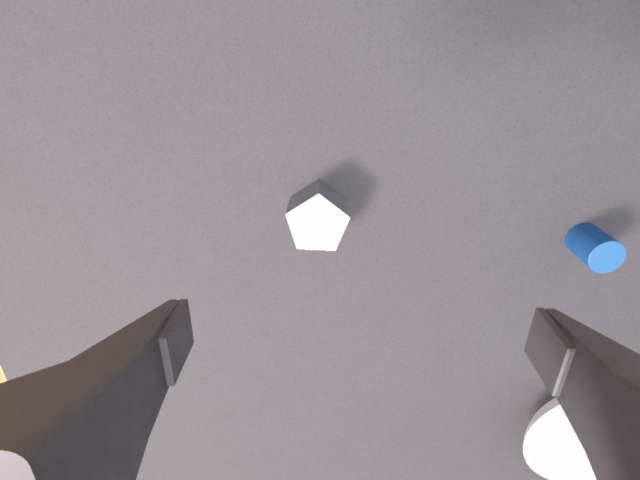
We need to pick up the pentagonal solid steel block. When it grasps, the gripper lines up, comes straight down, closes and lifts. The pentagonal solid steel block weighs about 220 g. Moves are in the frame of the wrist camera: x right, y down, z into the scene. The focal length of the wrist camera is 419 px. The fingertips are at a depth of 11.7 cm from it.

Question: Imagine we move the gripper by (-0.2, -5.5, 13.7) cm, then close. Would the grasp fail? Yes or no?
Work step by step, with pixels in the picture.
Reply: Open fingertips: (256, 187) and (412, 190)
Their height above the table: 1.5 cm
Way in: clear.
The fingers overlap it by 1.6 cm from their tips.
They only catch its edge, so the first finger pushes it aside.
Answer: Yes
